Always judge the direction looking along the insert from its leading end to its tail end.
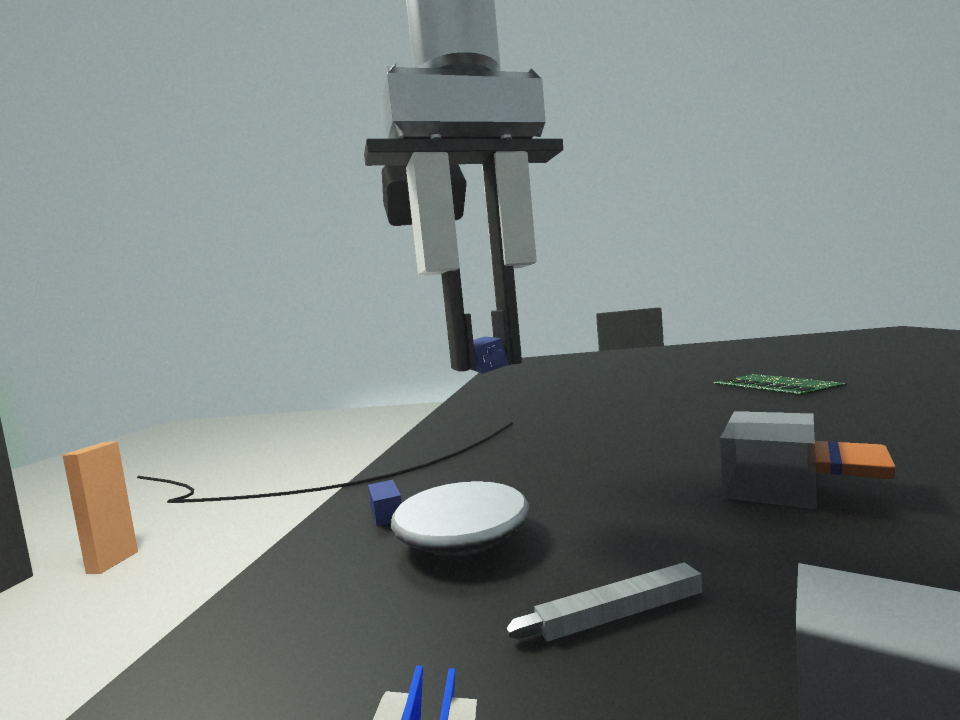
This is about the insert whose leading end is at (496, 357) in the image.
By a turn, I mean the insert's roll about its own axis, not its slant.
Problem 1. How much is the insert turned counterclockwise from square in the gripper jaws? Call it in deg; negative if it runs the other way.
11
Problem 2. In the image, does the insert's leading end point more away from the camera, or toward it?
Toward
